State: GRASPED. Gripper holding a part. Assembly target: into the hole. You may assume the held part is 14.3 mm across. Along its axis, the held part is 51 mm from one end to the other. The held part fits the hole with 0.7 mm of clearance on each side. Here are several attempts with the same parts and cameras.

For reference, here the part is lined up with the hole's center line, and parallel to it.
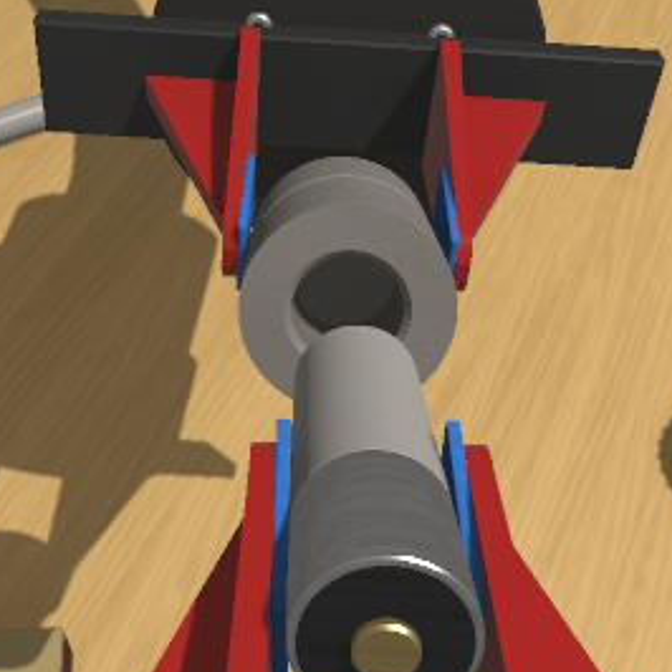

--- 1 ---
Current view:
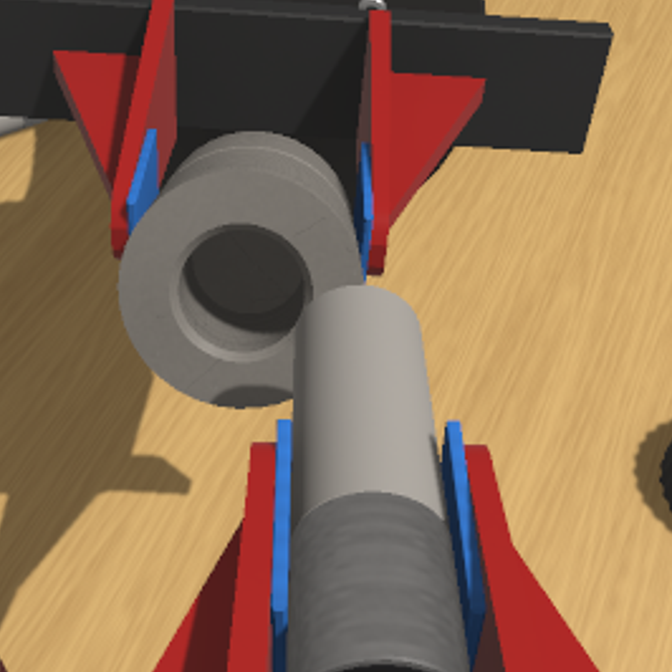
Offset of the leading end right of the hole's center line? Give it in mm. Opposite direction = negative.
13.9

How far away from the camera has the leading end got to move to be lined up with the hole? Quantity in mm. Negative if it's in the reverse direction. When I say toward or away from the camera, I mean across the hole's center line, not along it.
-1.0

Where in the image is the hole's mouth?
(241, 294)

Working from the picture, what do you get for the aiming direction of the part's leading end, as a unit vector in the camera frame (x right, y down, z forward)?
[0.02, -0.61, 0.79]

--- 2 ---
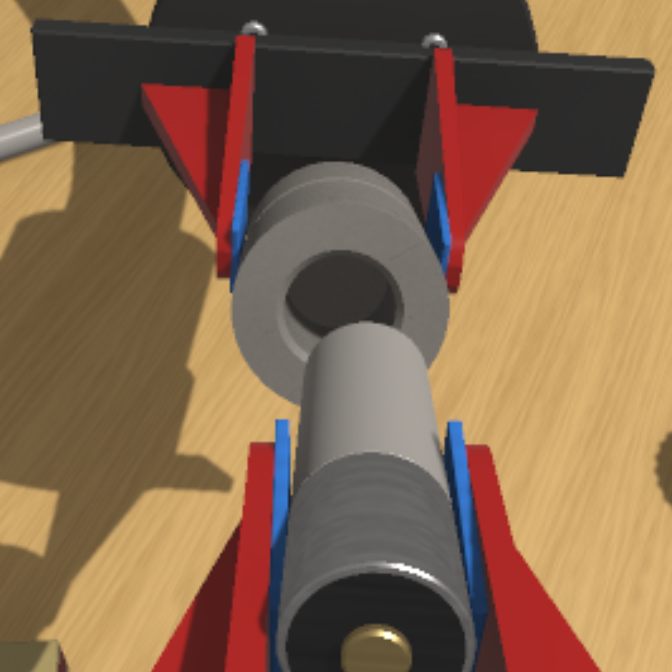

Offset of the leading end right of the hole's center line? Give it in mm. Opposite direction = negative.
2.1

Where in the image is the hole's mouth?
(340, 312)

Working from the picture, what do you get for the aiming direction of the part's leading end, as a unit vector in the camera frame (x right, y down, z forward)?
[0.05, -0.39, 0.92]

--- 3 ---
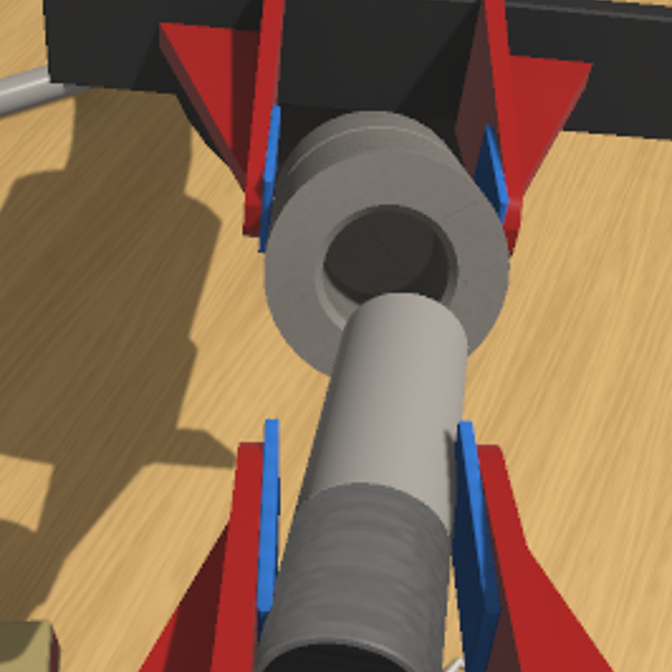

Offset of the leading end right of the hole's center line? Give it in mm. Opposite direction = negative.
0.0

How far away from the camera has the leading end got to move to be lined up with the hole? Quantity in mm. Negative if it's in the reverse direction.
-4.5

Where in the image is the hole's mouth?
(386, 275)

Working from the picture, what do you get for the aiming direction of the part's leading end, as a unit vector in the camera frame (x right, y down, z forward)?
[0.18, -0.56, 0.81]

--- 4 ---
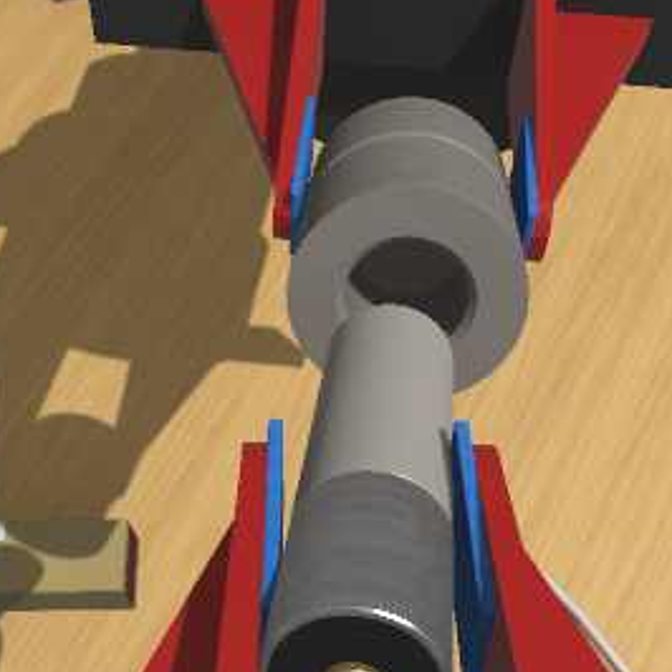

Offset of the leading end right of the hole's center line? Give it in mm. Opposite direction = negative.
-1.8

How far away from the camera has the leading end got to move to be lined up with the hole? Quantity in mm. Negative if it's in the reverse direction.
0.1

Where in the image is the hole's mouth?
(406, 301)

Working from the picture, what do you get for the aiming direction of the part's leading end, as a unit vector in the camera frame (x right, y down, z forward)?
[0.13, -0.49, 0.86]

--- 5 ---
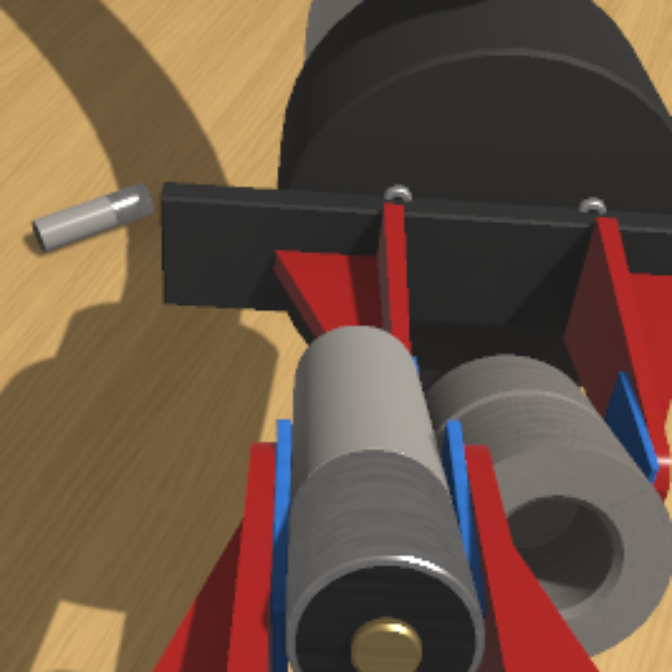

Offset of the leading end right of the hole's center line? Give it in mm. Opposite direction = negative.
-15.5

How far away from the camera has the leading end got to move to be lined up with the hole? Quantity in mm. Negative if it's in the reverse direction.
31.0

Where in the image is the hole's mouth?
(551, 560)

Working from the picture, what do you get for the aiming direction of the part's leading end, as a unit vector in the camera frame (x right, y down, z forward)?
[0.02, -0.37, 0.93]

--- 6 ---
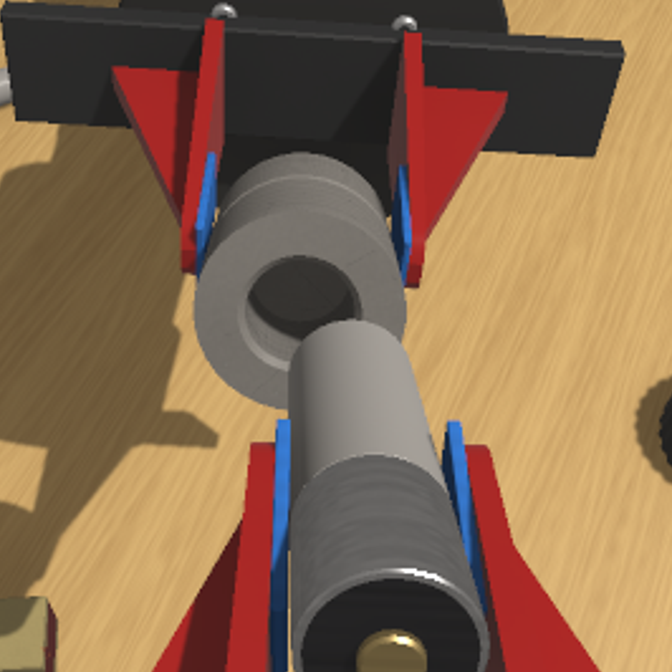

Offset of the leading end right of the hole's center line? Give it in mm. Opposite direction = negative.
6.1

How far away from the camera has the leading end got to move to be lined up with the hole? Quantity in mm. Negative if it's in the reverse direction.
3.5

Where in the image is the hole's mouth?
(299, 315)

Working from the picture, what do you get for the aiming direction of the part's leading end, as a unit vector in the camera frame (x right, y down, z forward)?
[-0.01, -0.40, 0.92]
